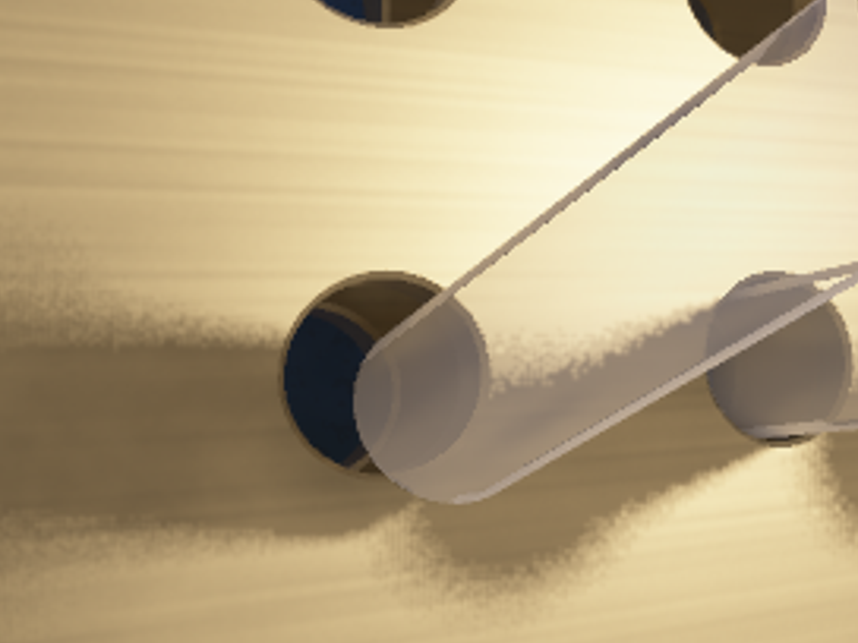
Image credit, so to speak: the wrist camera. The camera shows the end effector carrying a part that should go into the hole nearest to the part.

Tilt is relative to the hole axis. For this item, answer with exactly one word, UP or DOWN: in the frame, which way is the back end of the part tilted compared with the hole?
UP
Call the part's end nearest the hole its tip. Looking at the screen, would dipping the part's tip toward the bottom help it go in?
No
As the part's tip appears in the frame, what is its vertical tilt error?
Tip tilted down
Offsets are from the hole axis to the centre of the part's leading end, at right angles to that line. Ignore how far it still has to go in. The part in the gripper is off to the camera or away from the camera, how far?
Away from the camera, 1.0 mm.
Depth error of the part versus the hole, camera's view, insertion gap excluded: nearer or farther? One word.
farther
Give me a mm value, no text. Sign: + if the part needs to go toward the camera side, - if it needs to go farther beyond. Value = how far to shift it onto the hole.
1.0
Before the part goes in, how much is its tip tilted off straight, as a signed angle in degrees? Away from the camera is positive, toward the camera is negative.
-8°
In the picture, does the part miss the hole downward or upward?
It misses downward in the picture.
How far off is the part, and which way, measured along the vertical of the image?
4.4 mm toward the bottom
